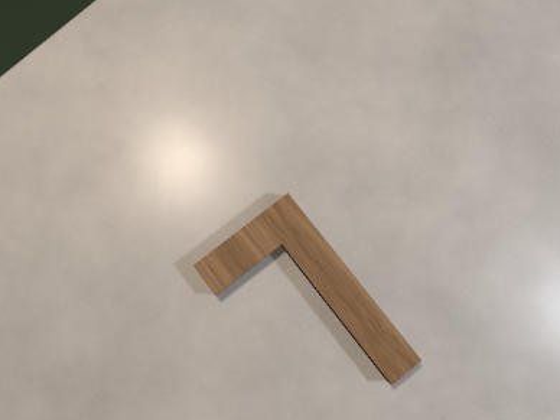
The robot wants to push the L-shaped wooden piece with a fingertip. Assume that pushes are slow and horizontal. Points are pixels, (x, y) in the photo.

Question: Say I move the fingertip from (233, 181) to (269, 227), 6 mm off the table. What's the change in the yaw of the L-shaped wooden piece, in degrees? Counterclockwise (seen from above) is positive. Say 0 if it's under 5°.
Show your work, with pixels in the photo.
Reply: In the photo, it goes mostly down.
The center of mass is at (308, 277).
The push's line passes through the center of mass.
Pushing down, through the center of mass, slides it with almost no turn.
Answer: 0
